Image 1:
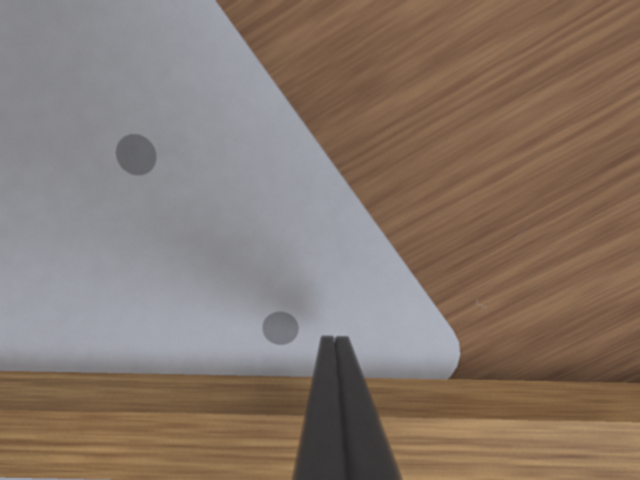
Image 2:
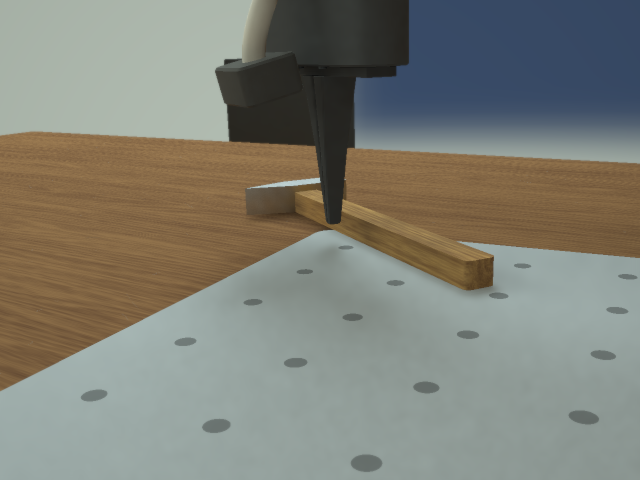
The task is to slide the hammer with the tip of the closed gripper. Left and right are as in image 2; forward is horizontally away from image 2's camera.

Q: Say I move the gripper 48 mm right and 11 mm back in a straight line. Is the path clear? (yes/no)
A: no
